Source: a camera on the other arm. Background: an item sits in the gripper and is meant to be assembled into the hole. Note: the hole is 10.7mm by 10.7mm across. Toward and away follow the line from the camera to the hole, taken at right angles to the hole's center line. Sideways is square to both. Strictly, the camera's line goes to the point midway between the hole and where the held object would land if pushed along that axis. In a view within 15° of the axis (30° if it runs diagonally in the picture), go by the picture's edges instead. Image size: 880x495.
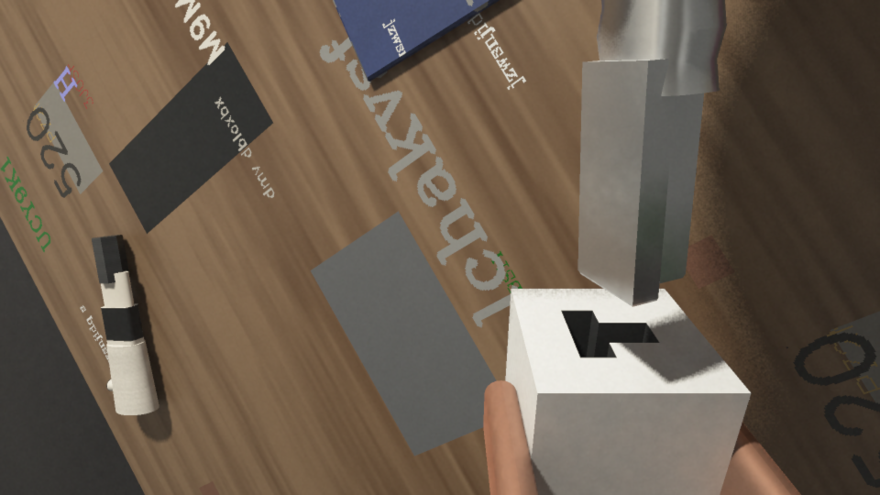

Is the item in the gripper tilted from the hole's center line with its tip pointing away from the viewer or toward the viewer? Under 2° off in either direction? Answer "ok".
ok

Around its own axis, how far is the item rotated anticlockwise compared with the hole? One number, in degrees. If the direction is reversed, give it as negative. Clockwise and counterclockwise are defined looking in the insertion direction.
19

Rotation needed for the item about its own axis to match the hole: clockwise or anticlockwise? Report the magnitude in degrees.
19° clockwise

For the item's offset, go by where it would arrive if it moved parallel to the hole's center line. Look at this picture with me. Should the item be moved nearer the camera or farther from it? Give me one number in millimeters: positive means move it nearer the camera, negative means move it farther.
-6 mm

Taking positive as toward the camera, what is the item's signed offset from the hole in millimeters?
+6 mm

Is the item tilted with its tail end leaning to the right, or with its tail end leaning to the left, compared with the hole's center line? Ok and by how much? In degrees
5° left

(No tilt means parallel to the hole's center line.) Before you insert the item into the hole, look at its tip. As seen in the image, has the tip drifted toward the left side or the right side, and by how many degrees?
The right side, 5 degrees

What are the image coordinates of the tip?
[639, 280]

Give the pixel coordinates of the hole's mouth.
[611, 332]

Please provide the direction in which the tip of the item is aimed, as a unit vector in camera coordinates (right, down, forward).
[0.07, 0.94, 0.34]

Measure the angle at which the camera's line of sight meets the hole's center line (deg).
58

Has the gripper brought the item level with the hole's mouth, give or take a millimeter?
no

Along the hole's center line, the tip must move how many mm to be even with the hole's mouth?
11 mm

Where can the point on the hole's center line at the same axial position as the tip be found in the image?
[623, 257]

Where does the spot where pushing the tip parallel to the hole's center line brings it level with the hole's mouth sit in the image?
[625, 361]
